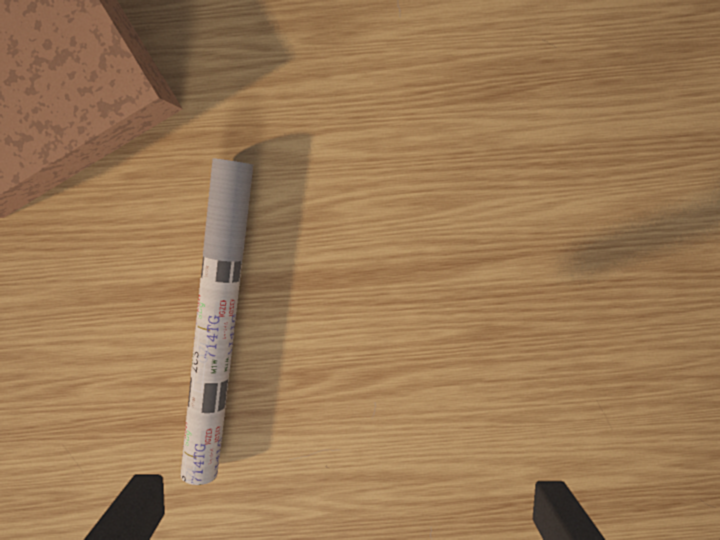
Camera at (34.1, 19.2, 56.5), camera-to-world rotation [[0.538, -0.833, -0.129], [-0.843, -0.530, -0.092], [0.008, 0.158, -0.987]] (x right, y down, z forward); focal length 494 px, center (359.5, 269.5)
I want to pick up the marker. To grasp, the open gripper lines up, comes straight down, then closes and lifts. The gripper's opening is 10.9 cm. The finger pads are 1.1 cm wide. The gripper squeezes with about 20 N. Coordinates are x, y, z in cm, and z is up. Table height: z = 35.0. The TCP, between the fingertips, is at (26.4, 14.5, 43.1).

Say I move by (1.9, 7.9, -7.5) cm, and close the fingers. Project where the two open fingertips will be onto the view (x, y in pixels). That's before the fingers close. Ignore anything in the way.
(90, 261) and (347, 267)

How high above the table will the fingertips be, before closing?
0.6 cm

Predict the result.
It's held firmly, and lifts cleanly.

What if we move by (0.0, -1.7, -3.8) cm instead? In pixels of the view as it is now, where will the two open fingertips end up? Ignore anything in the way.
(244, 456) and (535, 460)

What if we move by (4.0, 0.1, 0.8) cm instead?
(221, 395) and (624, 402)

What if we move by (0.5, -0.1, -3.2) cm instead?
(209, 432) and (512, 437)

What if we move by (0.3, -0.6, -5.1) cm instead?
(230, 418) and (504, 423)

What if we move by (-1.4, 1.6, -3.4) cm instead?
(143, 446) and (442, 451)

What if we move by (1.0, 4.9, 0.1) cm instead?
(28, 385) and (415, 392)

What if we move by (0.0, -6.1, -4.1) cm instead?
(344, 508) and (623, 512)
